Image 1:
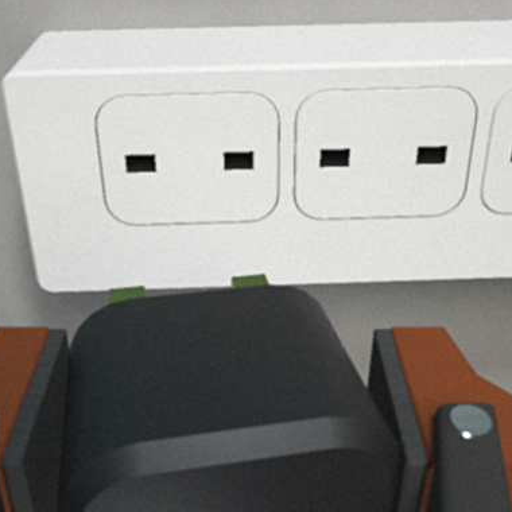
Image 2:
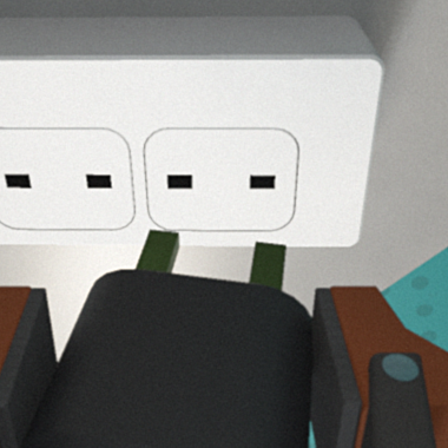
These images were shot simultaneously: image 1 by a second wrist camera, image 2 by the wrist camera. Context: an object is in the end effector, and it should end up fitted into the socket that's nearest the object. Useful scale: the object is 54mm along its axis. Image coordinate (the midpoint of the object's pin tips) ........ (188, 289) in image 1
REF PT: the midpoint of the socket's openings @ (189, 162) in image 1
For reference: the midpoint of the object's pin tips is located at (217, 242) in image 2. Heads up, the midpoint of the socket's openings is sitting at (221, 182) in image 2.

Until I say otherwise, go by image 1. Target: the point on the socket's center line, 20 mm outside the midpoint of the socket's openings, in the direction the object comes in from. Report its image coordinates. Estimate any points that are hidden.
(186, 204)

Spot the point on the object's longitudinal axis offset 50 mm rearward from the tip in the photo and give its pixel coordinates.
(235, 500)

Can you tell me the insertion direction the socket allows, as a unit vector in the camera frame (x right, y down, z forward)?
[-0.03, -0.46, 0.89]

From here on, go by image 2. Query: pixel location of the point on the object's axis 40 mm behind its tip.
(176, 417)

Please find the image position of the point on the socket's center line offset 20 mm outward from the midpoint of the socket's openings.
(220, 226)

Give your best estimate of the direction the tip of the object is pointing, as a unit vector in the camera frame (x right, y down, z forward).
[0.18, -0.57, 0.80]

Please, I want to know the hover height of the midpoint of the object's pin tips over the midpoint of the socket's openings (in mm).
37.1 mm

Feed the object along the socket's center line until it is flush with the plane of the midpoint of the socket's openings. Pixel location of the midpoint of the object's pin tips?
(218, 155)

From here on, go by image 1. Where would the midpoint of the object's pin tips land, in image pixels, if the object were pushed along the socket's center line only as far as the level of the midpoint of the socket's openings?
(194, 194)

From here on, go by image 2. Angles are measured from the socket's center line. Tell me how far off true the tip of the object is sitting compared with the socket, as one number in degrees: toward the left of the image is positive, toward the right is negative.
-8°

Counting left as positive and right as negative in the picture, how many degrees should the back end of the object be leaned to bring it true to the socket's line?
-8°

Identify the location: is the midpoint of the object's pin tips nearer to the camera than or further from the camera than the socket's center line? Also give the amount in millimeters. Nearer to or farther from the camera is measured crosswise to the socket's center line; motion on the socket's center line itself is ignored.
nearer, 8.2 mm

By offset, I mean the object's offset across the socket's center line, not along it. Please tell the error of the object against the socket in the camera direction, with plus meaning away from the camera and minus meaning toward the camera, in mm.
-8.2 mm

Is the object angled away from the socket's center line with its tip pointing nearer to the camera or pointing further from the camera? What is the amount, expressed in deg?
nearer, 6°

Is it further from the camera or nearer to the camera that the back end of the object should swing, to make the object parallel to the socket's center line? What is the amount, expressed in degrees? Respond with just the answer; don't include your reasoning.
nearer, 6°

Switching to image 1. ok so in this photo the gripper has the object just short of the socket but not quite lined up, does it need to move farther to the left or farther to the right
farther to the left

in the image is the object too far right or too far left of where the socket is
too far right

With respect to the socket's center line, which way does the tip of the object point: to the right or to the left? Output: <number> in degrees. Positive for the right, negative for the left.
-8

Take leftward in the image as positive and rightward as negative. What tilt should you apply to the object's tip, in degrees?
-8°
